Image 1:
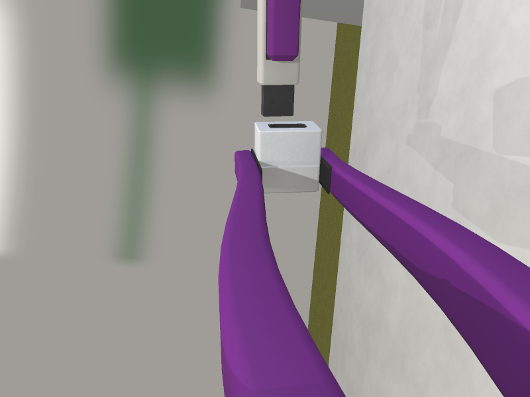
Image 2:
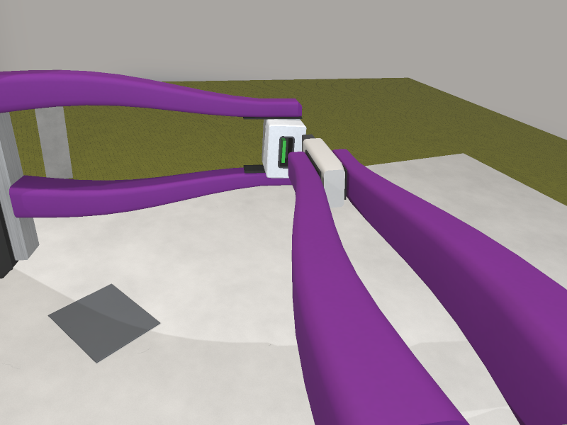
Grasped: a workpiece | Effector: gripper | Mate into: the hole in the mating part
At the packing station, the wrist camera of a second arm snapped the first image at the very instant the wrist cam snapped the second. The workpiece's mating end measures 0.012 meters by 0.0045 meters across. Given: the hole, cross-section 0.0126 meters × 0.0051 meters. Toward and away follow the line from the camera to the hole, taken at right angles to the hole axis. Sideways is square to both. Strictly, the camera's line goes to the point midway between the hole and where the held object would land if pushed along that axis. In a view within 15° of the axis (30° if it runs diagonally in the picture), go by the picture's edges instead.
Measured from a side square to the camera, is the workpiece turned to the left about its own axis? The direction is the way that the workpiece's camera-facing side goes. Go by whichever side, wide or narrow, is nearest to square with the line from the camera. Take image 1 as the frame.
no
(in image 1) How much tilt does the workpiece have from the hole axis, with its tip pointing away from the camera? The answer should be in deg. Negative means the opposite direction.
0
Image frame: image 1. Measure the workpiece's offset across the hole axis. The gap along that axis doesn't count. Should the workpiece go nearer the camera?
Yes
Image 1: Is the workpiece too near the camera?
No
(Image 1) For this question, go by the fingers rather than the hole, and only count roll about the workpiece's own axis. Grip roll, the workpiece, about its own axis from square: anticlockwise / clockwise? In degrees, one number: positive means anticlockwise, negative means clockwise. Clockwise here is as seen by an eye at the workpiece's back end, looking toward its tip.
0
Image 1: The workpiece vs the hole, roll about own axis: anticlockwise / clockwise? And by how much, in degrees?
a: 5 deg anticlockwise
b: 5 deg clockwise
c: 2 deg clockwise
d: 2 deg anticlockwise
a
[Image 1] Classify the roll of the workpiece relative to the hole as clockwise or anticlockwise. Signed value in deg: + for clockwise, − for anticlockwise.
-5
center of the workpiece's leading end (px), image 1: (277, 115)
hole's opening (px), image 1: (287, 125)
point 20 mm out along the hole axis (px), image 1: (289, 69)
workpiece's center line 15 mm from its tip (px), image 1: (278, 75)
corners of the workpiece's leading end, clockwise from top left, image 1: (260, 114), (290, 113), (293, 116), (263, 116)
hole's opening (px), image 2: (286, 152)
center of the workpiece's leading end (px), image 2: (307, 148)
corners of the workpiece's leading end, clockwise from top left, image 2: (301, 134), (312, 134), (312, 161), (301, 162)
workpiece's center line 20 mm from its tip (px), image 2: (316, 162)
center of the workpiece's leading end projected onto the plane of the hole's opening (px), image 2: (306, 146)
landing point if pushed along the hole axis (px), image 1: (277, 121)
